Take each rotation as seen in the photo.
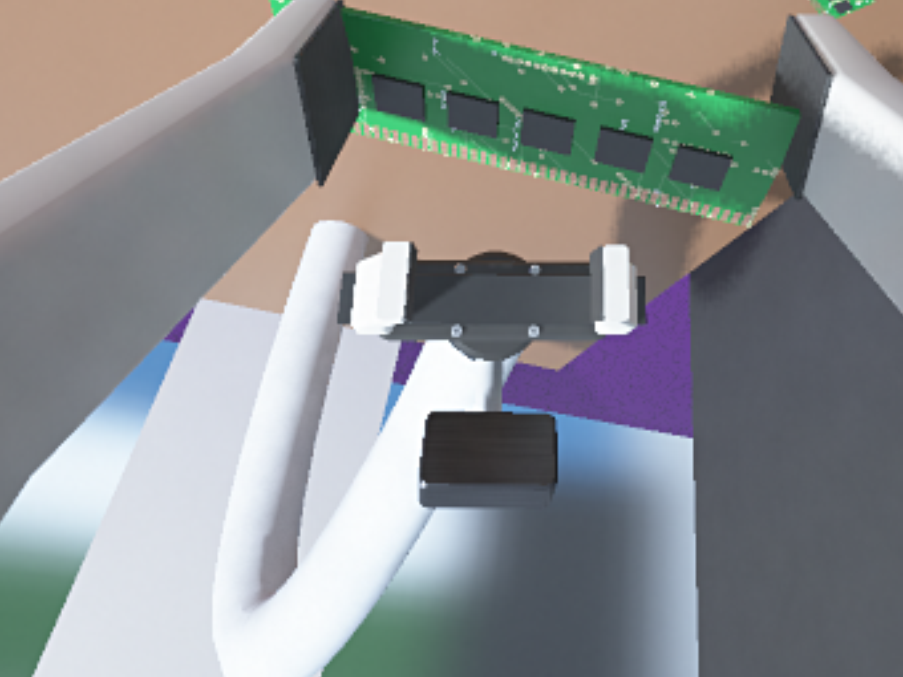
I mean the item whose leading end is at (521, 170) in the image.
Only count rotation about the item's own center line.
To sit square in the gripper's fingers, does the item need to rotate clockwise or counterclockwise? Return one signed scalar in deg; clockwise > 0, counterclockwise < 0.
-11
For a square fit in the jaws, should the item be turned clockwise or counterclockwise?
counterclockwise
